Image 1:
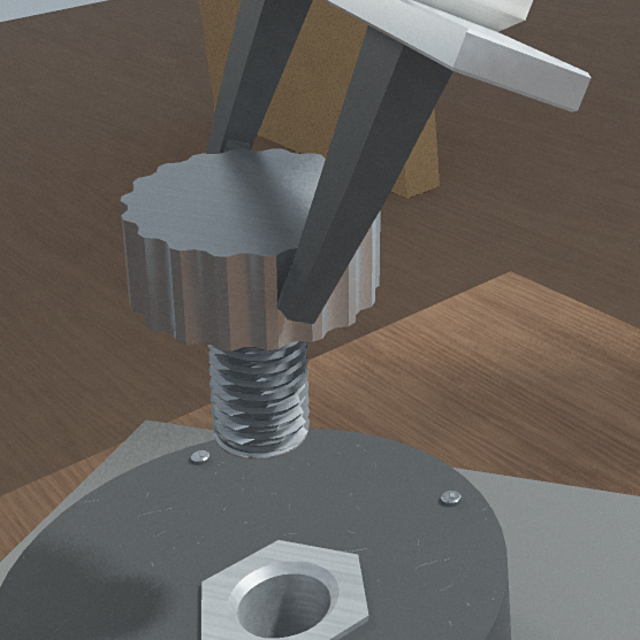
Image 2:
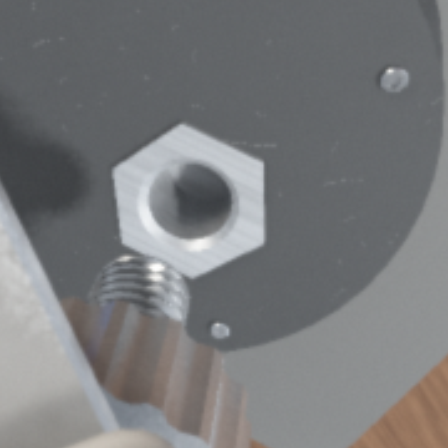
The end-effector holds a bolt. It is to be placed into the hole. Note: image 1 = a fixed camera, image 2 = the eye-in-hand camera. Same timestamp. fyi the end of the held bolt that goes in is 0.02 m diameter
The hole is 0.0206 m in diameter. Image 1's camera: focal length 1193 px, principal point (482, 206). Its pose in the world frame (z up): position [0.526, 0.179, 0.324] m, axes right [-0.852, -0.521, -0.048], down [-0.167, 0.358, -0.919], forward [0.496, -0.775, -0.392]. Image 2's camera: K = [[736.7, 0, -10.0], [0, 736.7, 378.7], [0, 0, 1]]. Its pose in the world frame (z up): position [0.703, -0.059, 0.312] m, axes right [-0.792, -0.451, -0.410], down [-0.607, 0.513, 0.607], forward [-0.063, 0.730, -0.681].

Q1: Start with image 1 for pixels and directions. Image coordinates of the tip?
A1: (261, 432)

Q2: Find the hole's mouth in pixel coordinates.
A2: (283, 598)

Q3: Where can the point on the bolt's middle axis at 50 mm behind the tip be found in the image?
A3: (253, 216)

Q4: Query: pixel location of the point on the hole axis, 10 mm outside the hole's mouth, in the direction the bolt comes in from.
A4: (278, 561)

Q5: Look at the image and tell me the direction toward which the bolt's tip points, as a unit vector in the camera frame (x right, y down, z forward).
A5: [-0.05, 0.90, 0.43]

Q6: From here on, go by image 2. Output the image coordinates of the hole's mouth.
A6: (187, 206)

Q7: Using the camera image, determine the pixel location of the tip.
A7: (141, 293)

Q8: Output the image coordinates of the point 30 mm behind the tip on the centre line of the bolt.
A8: (110, 391)

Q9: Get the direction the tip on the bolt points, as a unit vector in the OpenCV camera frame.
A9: [0.32, -0.66, 0.68]

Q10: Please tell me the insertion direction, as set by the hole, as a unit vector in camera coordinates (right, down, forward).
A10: [0.41, -0.61, 0.68]

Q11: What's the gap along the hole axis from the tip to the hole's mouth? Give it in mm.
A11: 42.4 mm

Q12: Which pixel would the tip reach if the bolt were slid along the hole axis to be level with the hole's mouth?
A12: (188, 201)

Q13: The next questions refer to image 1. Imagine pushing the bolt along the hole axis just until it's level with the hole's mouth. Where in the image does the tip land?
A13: (284, 594)

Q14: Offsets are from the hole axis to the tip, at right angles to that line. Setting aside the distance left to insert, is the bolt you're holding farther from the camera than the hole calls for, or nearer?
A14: Farther

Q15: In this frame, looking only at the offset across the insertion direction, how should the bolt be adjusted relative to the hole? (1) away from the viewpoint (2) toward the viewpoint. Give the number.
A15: 2

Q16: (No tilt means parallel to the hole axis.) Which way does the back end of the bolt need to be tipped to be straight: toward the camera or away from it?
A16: The back end needs to be tipped away from the camera.

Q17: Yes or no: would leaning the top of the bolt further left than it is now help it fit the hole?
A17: yes

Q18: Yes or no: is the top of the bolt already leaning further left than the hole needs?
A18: no
